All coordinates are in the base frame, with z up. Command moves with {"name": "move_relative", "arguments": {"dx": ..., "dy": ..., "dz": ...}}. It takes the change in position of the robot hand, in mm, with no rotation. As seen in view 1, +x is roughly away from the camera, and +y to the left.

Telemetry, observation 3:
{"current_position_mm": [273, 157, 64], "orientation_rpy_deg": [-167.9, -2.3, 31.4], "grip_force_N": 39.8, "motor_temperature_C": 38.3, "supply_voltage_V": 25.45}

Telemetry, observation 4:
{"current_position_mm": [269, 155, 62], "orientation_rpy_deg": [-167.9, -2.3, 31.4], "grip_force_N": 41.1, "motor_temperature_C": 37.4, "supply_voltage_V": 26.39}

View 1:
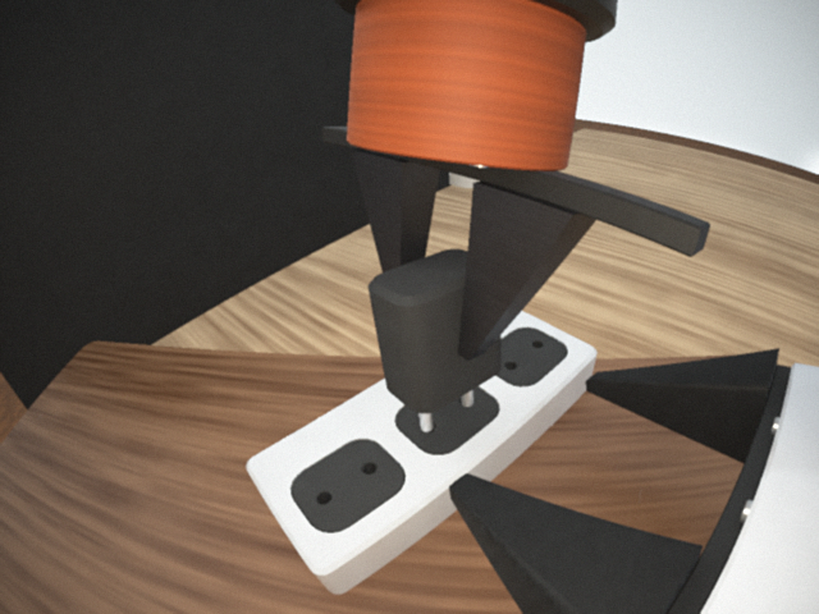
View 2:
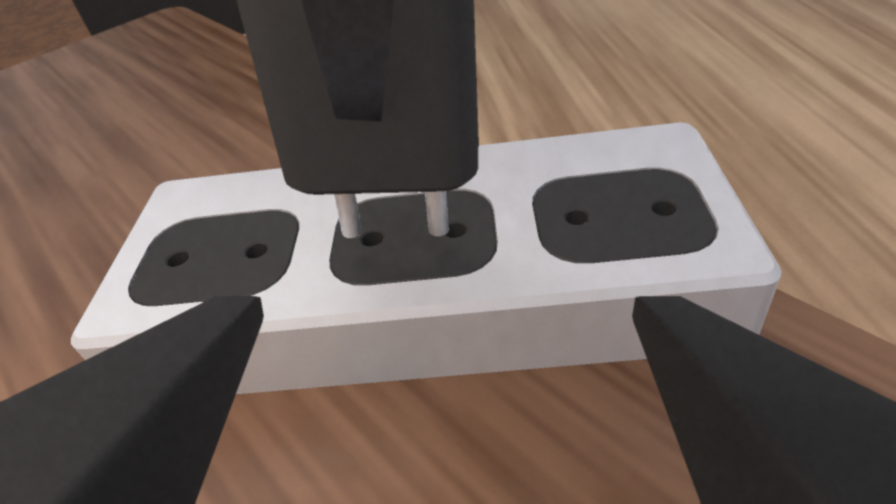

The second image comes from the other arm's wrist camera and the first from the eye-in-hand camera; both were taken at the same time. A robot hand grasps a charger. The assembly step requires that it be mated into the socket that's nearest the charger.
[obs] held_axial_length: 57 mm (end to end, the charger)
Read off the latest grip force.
41.1 N
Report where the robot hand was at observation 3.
[273, 157, 64]
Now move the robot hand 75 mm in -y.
{"name": "move_relative", "arguments": {"dx": 0, "dy": -75, "dz": 0}}
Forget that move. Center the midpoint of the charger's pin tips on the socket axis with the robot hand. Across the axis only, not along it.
{"name": "move_relative", "arguments": {"dx": 5, "dy": -1, "dz": 0}}
